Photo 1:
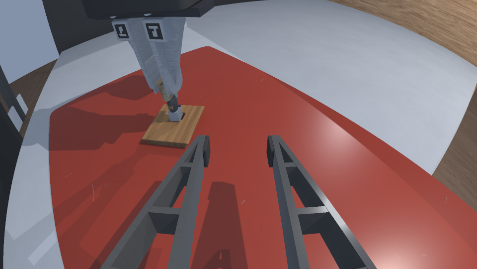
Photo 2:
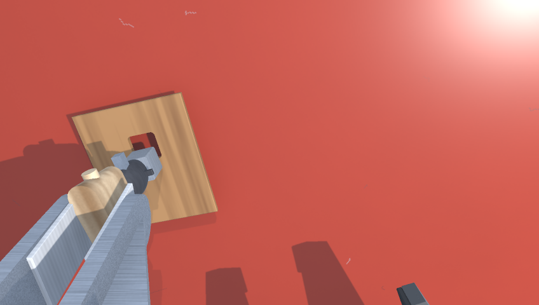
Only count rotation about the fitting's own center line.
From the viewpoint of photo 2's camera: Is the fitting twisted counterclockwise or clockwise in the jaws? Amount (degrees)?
Counterclockwise, 15 degrees
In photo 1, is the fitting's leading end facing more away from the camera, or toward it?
Away
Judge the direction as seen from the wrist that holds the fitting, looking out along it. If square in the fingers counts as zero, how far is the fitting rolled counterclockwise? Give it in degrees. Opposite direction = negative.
15
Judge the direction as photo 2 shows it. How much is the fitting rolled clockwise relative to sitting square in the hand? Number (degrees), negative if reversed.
-15
